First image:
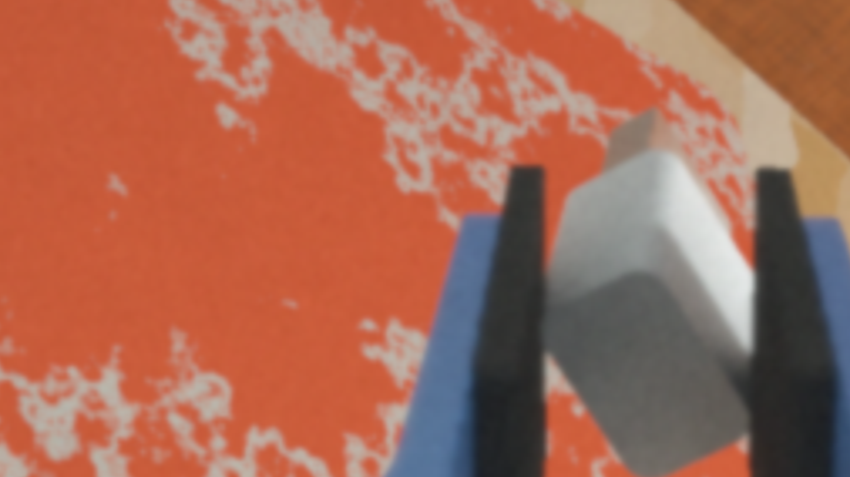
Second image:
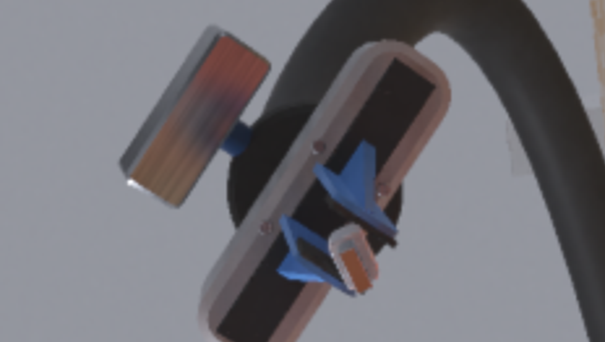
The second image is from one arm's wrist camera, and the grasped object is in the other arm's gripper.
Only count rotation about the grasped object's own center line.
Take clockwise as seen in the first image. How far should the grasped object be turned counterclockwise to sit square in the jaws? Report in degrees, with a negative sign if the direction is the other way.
-32
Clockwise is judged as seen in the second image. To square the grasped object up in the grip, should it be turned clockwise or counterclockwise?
Counterclockwise
